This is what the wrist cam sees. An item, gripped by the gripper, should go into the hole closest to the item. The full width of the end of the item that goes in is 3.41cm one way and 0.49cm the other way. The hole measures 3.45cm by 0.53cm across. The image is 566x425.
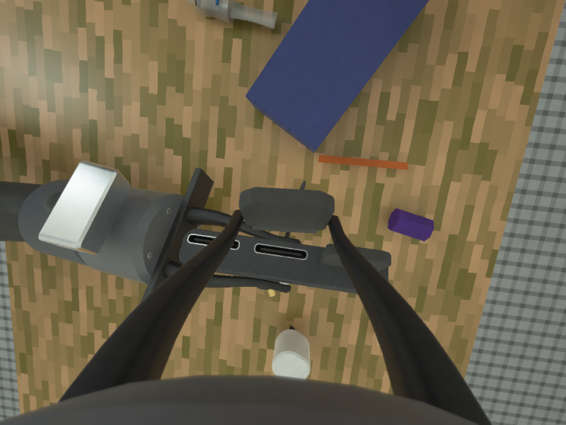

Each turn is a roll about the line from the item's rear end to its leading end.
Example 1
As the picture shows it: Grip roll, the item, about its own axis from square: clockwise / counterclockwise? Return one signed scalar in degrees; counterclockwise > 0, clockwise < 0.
0
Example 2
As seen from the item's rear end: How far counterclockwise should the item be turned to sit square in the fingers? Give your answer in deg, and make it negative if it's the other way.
0
